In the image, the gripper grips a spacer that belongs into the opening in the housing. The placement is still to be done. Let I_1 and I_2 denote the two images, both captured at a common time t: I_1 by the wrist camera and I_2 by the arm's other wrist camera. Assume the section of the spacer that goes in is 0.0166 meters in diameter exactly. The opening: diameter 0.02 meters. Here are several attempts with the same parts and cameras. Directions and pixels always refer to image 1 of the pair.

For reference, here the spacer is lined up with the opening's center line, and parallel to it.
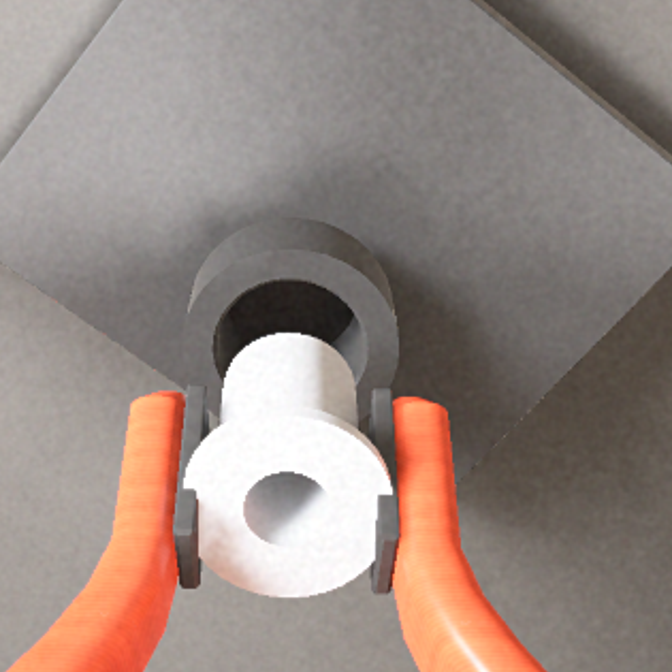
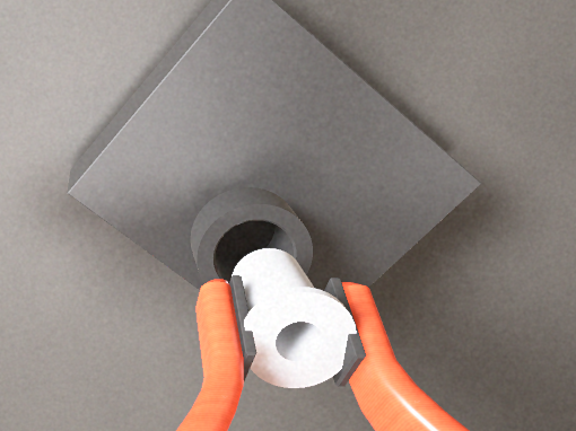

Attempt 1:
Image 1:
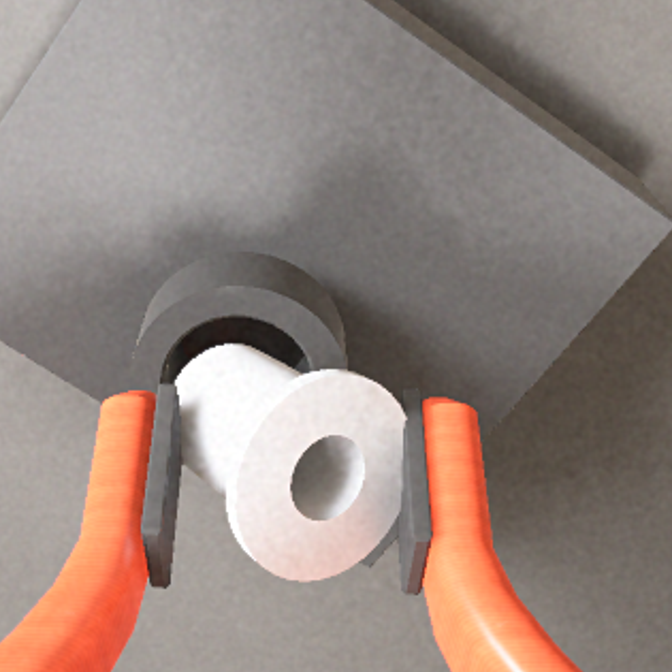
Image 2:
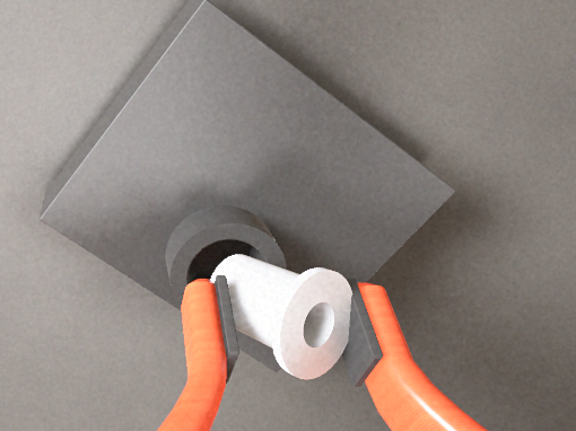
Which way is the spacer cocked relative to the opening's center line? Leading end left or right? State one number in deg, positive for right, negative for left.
-30

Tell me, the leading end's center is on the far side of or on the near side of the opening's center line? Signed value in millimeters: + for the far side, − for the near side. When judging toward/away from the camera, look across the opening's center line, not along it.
-3
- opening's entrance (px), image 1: (238, 385)

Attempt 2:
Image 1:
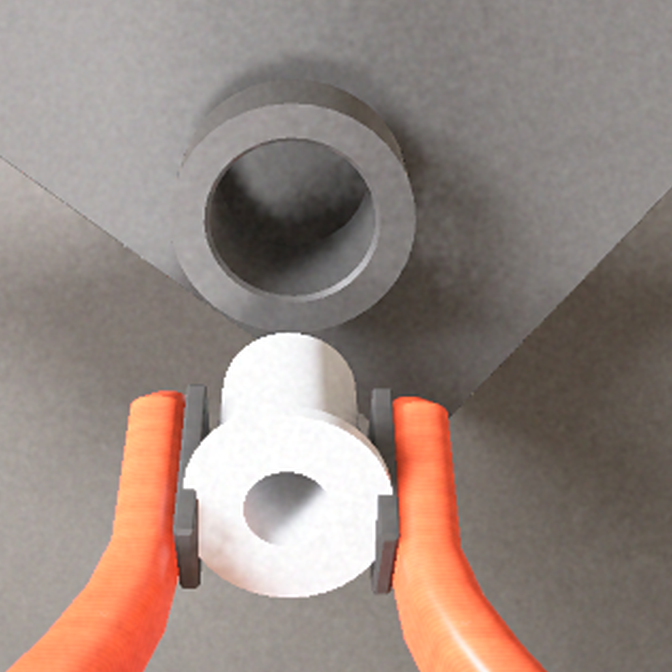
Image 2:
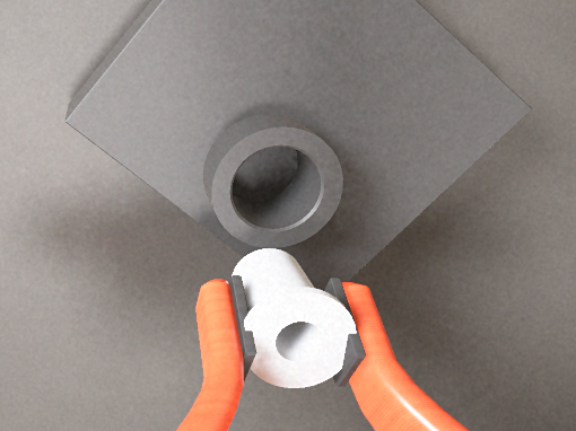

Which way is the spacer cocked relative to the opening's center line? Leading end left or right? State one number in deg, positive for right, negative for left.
0

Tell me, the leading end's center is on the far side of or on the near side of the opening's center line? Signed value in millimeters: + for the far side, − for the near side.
23
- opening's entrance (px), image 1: (292, 222)
